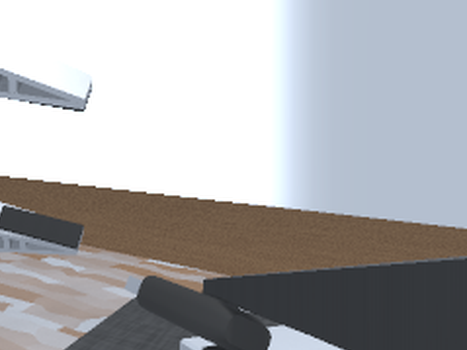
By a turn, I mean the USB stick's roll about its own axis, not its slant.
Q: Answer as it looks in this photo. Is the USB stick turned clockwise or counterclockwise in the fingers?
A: clockwise
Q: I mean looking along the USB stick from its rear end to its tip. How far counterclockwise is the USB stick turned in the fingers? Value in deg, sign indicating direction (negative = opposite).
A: -25.8
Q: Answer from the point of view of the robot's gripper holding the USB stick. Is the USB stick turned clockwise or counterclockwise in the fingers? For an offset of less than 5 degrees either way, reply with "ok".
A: clockwise
